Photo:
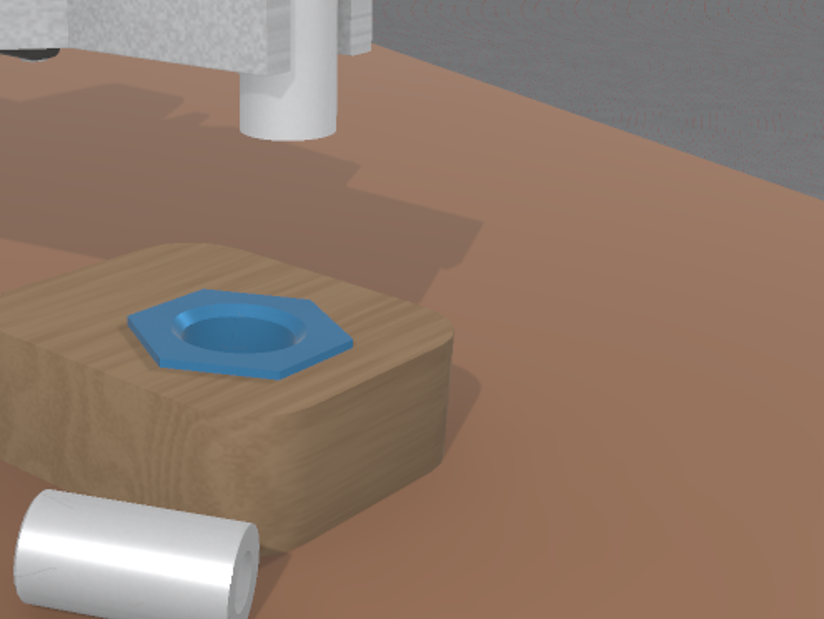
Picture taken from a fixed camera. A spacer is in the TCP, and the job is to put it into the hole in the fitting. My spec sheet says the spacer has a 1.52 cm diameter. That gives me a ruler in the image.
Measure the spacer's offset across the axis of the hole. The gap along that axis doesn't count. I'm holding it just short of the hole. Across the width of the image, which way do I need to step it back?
To the left.

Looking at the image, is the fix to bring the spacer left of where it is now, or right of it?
The fix is to bring it left.

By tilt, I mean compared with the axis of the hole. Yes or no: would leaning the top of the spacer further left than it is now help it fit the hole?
no

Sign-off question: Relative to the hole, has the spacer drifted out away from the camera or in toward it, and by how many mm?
Out away from the camera, 9.1 mm

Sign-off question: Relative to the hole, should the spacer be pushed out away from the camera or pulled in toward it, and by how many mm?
In toward the camera, 9.1 mm

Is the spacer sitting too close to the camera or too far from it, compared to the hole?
Too far
